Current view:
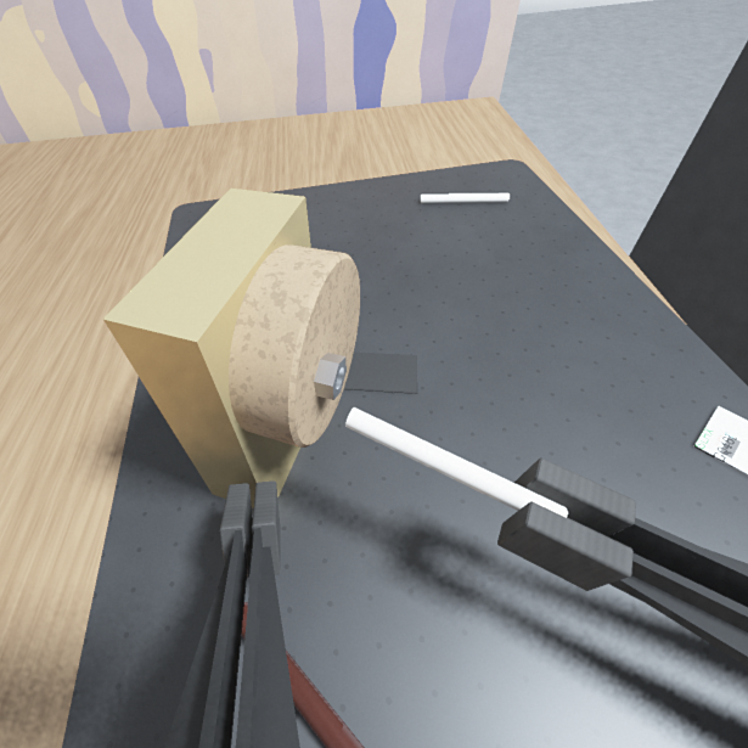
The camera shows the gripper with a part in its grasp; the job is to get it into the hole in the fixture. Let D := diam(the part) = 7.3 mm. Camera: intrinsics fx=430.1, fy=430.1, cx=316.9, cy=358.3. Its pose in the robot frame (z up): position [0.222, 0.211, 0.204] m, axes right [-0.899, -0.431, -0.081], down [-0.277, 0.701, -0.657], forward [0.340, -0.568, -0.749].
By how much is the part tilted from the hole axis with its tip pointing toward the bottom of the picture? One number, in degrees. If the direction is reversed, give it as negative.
-10.6

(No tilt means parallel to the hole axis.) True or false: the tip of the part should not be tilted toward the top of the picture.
True

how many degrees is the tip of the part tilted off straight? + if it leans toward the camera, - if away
+2.9°

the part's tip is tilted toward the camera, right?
yes

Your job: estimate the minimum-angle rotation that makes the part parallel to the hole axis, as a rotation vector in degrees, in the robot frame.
[-1, 8, 7]

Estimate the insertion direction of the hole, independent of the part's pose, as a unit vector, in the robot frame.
[1.00, 0.08, 0.00]

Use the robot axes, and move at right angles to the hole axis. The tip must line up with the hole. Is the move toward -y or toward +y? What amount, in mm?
-y, 9.6 mm

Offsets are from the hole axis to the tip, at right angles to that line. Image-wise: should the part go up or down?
Up

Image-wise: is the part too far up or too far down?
Too far down

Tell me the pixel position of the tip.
[349, 417]

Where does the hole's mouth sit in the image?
[340, 378]

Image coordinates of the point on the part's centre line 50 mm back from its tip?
[488, 483]

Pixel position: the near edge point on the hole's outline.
[337, 377]

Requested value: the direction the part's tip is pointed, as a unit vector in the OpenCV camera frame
[-0.88, -0.40, 0.25]

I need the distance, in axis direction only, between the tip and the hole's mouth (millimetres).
6.6 mm

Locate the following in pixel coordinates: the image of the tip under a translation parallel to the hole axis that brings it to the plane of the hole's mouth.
[332, 412]
